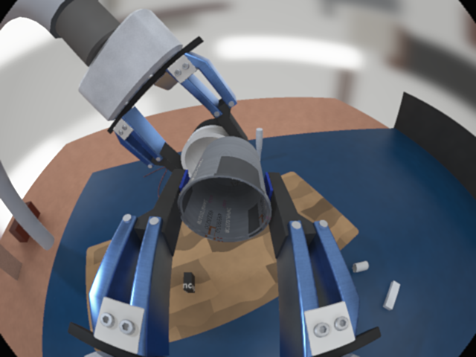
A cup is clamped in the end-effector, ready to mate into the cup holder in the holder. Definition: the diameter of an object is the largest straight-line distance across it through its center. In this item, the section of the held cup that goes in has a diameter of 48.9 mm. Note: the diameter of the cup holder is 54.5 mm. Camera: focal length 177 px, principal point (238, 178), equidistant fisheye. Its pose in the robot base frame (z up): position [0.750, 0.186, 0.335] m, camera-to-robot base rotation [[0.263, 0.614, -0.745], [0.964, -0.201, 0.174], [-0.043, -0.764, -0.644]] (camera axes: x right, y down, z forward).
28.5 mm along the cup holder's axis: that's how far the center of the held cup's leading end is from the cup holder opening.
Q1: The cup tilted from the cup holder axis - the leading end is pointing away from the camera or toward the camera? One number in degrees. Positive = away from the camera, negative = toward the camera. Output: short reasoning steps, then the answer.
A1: If it were straight, the cup would be seen about 29° from end-on
It's seen about 30° from end-on
Its tail end leans 30 - 29 = 1° away from the camera, so its leading end points toward the camera
Answer: -1

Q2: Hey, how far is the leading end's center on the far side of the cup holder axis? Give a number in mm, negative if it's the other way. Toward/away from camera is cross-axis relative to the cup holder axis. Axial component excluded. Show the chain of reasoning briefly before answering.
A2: Leading end at (230, 163), cup holder at (210, 161)
Gap along the axis ≈ 28.5 mm
Pushed straight in, it lands at (231, 149)
Its miss has a component of 15.3 px toward the camera
Scale that way ≈ 0.89 px/mm
Offset = 15.3 / 0.89 = 17.2 mm
Answer: -17.2

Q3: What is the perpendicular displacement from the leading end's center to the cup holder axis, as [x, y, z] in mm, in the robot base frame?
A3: [-4.1, -21.7, -12.3]

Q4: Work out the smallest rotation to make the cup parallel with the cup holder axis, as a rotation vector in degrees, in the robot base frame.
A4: [-1, -1, 3]

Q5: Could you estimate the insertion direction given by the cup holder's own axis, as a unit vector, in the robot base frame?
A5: [-0.96, 0.24, -0.11]

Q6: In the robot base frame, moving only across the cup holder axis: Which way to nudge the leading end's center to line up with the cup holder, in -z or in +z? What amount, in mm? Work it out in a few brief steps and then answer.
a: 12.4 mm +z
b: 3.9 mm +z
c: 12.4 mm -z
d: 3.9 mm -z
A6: Move right ≈ -18.6 mm, along [0.26, 0.94, -0.23]
Move away from the camera ≈ 17.2 mm, along [0.05, -0.25, -0.97]
z: -18.6 × -0.23 + 17.2 × -0.97 = -12.4 mm
Answer: c
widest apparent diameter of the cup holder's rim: 52 px
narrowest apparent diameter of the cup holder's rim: 46 px
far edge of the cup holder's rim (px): (207, 182)
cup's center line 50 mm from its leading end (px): (224, 204)
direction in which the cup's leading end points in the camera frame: [0.04, -0.57, 0.82]
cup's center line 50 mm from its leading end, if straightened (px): (228, 203)
